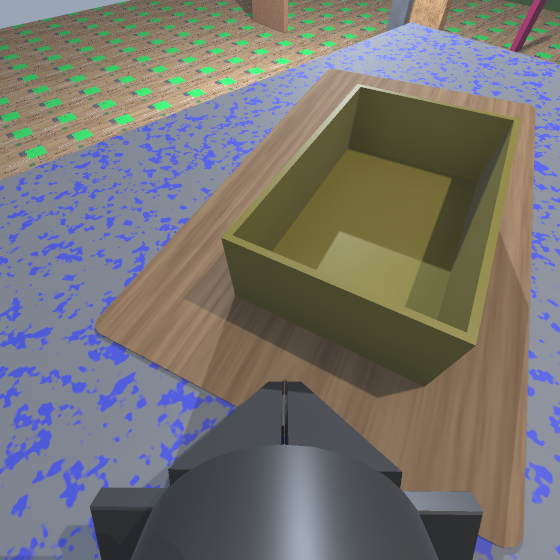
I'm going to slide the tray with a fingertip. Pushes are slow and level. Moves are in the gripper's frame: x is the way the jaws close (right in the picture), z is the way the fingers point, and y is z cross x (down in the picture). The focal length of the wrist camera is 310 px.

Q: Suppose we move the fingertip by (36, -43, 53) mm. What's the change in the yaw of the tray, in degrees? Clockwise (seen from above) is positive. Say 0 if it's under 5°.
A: 0
